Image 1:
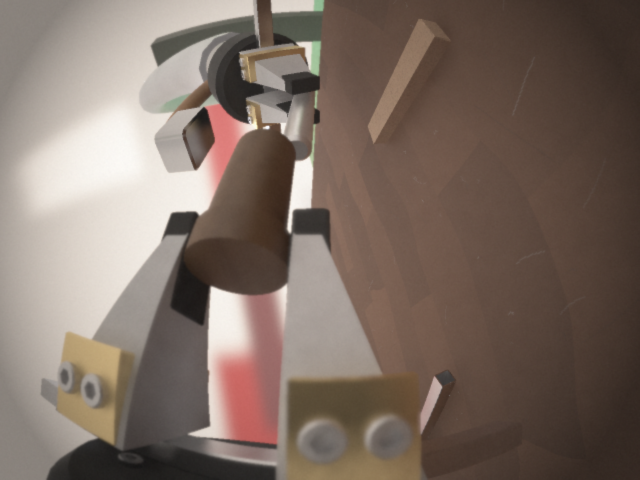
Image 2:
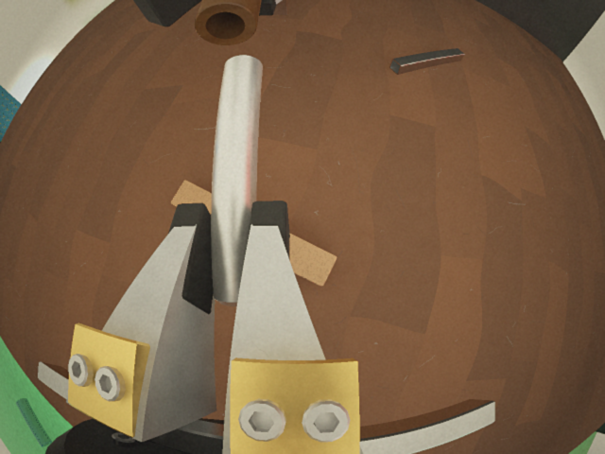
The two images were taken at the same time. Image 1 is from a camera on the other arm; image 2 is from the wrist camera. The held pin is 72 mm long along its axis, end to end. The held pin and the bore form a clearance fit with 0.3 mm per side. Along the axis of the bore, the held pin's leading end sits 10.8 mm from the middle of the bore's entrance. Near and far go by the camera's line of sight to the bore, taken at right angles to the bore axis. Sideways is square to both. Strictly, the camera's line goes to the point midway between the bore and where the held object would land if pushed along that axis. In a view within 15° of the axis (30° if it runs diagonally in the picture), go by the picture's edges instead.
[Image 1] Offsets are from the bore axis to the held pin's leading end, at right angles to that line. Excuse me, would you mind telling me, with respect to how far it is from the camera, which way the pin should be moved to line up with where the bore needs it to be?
Nearer the camera
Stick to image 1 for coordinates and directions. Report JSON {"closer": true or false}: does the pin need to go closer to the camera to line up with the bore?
{"closer": true}
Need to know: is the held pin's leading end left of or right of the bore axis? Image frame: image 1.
Right
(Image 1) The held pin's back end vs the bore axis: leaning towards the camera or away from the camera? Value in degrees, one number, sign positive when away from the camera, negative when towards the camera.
0
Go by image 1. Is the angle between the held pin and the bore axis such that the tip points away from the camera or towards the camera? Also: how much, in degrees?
0°
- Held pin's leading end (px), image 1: (295, 150)
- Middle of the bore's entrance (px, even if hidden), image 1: (265, 154)
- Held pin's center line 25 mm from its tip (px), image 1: (300, 122)
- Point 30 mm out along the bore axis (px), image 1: (277, 117)
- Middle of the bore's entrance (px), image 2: (225, 26)
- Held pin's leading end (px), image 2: (244, 63)
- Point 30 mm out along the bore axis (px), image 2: (209, 101)
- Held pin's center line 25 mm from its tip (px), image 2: (237, 131)
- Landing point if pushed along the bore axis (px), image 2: (247, 41)
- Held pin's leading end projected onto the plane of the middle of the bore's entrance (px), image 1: (293, 167)
